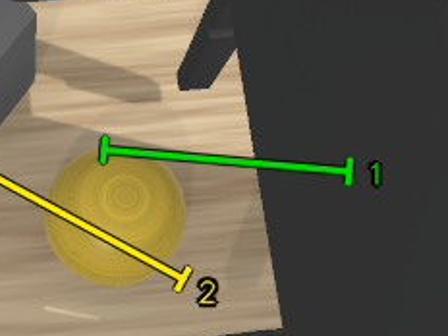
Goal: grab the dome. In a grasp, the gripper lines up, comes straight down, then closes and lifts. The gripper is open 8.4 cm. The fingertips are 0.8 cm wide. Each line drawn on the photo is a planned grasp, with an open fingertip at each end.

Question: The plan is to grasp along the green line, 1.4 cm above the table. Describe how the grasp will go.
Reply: A finger hits the dome on the way in.
